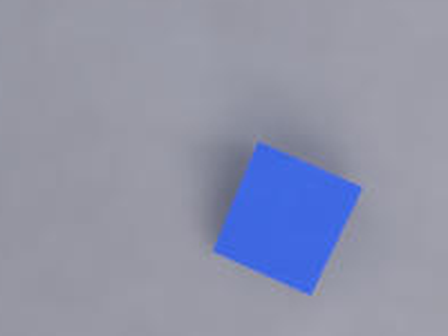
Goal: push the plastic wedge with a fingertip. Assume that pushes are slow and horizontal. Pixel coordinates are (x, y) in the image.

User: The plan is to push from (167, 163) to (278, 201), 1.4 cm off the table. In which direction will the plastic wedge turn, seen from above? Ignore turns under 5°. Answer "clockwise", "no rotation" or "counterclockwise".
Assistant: no rotation
